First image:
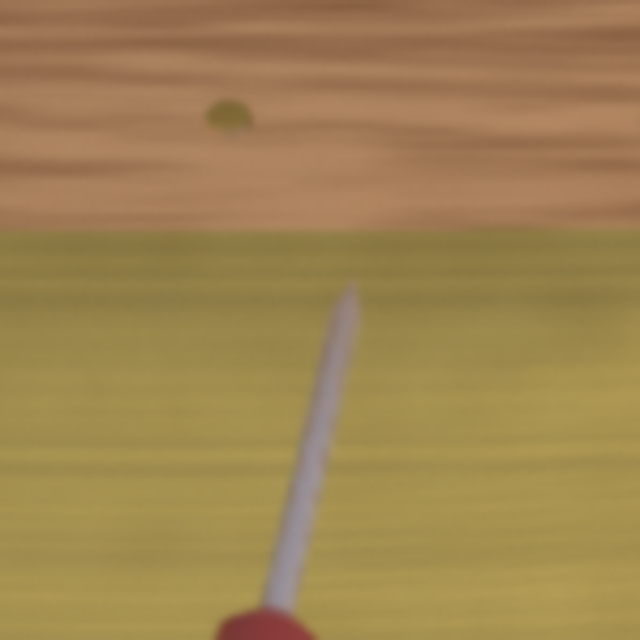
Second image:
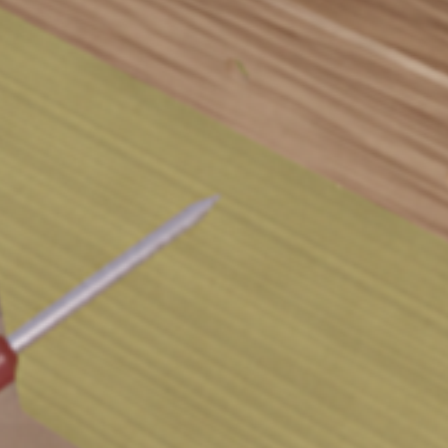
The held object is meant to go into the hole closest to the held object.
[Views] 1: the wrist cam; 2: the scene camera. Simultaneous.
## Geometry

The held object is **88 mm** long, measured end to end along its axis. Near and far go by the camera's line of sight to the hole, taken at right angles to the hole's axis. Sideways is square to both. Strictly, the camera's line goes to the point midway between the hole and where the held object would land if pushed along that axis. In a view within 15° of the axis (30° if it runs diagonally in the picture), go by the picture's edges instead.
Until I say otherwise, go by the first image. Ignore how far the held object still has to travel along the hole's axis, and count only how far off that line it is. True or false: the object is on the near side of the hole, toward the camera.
False

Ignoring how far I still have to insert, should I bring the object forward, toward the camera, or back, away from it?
I should bring it forward.

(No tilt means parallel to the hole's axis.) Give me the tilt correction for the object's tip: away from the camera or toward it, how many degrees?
Away from the camera, 9.9°

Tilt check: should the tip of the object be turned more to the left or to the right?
left

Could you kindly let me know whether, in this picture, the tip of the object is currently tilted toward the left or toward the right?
The tip is tilted toward the right.

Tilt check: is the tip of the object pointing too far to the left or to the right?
right

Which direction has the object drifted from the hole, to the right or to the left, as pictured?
It has drifted to the right.

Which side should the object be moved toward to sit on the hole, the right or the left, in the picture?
left
